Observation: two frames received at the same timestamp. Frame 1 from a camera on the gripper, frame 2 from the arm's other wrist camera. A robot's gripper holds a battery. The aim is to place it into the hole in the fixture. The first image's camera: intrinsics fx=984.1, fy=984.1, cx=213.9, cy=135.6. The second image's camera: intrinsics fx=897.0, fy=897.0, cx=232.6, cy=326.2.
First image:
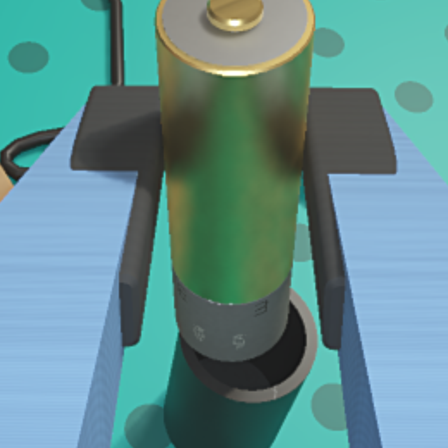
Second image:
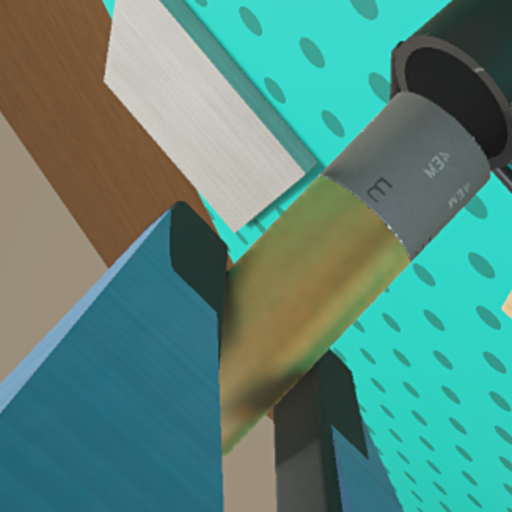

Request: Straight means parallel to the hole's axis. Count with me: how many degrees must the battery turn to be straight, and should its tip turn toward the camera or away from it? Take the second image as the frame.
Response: 8.4 degrees, away from the camera.
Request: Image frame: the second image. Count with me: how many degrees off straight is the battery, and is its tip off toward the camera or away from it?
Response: 8.4 degrees, toward the camera.
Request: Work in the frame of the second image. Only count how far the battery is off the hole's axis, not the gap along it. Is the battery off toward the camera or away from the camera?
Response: away from the camera
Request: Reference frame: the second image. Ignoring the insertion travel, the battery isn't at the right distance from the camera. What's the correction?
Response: Bring it closer to the camera.
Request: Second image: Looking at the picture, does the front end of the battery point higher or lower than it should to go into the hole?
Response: higher
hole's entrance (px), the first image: (248, 334)
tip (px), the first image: (231, 312)
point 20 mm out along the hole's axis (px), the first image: (273, 262)
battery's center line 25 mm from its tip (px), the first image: (232, 189)
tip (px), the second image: (443, 136)
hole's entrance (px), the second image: (454, 104)
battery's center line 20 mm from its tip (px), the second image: (322, 263)
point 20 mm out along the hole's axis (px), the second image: (325, 219)
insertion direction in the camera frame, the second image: [0.73, -0.66, 0.18]
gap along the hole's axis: 2 mm
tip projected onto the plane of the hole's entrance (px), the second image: (456, 124)
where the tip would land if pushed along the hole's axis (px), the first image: (229, 318)
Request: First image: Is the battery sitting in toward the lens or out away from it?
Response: out
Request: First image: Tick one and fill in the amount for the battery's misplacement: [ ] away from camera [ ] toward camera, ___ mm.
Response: Away from camera, 1 mm
